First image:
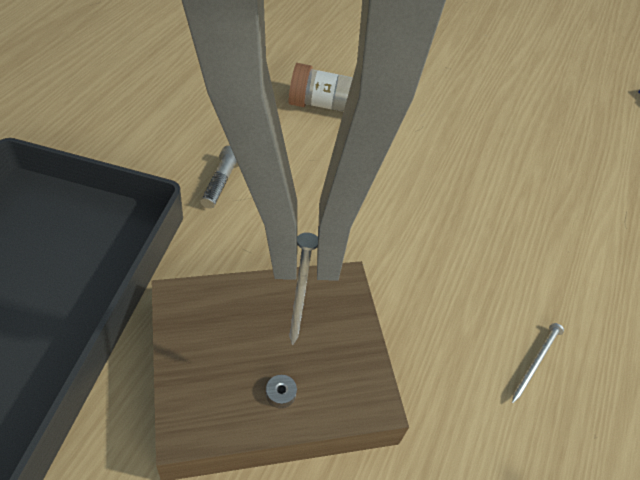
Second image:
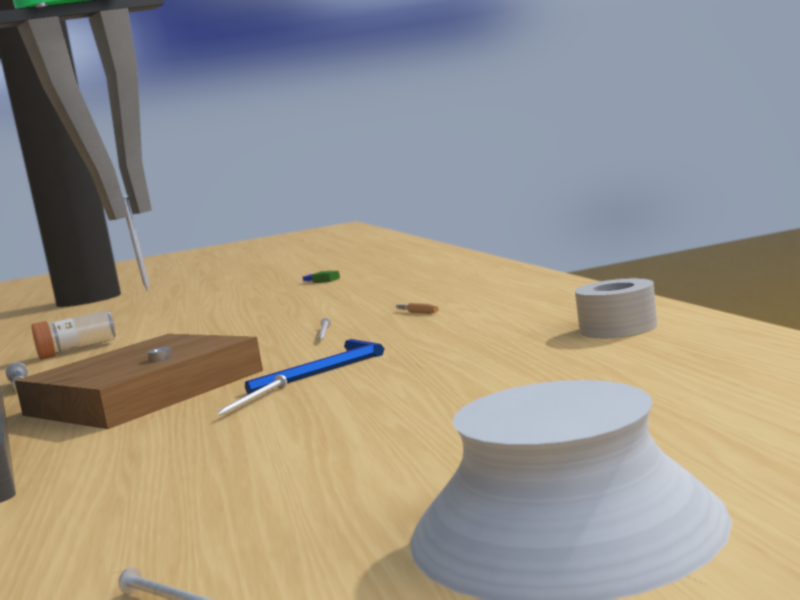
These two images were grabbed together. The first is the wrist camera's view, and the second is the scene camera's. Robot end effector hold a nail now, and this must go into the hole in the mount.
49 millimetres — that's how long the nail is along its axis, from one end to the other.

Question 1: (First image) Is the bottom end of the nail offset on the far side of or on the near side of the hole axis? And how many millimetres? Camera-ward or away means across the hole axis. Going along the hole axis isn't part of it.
3.4 mm to the far side
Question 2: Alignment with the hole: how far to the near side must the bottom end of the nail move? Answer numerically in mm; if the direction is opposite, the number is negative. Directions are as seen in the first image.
+3.4
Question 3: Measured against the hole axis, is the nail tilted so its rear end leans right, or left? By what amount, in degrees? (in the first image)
0.0°
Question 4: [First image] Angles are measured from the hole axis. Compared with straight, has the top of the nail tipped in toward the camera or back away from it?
It has tipped 9.8 degrees back away from the camera.
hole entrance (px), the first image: [281, 388]
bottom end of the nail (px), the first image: [292, 344]
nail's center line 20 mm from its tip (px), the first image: [298, 306]
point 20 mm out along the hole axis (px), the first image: [284, 365]
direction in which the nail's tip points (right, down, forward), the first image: [-0.12, 0.74, 0.66]
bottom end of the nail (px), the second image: [148, 291]
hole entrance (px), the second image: [158, 350]
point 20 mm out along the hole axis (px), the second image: [150, 311]
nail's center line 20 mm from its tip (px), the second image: [138, 253]
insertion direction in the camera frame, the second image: [0.15, 0.97, 0.17]
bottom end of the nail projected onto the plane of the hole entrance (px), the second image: [159, 348]
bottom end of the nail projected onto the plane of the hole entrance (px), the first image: [286, 381]
